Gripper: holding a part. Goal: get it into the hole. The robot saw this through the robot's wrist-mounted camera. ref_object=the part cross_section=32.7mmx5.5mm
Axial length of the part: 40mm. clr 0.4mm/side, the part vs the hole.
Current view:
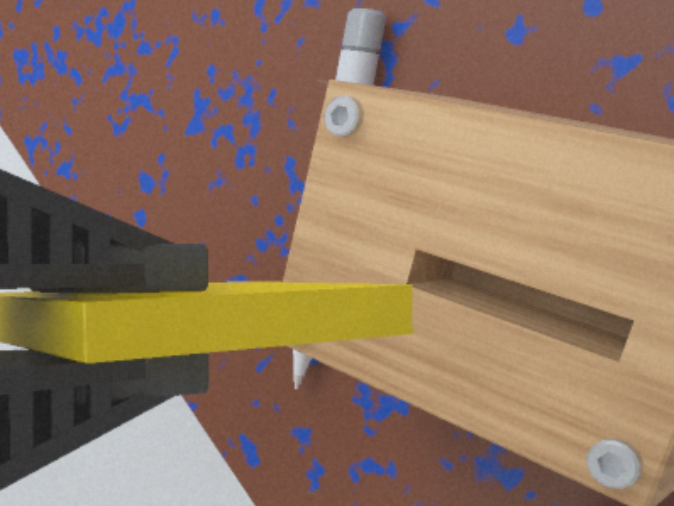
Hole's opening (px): (509, 301)
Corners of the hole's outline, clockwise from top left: (416, 249), (634, 320), (619, 362), (406, 284)
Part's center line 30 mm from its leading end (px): (105, 317)
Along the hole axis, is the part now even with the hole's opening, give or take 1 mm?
No
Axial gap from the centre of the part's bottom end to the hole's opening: 38 mm
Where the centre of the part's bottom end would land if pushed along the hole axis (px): (454, 280)
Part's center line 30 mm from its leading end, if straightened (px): (151, 332)
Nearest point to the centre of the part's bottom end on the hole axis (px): (378, 331)
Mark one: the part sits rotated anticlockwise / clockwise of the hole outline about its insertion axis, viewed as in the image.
anticlockwise
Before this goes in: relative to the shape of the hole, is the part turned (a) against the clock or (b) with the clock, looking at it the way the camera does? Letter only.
a
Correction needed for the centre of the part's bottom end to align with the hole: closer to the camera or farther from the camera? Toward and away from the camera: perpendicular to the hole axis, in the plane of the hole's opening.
Closer
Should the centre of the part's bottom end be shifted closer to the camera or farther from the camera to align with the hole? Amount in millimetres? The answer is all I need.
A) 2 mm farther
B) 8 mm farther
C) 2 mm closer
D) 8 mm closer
D
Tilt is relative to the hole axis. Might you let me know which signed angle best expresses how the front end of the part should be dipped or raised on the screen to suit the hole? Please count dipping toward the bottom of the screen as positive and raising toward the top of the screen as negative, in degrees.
-5.5°
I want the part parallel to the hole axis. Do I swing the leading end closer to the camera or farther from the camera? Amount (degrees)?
Farther, 15.7°
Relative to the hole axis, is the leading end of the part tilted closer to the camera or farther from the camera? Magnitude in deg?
Closer, 15.7°
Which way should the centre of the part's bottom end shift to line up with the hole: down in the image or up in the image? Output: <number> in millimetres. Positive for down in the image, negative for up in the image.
+5
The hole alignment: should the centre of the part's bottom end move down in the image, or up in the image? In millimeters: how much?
Down, 5 mm
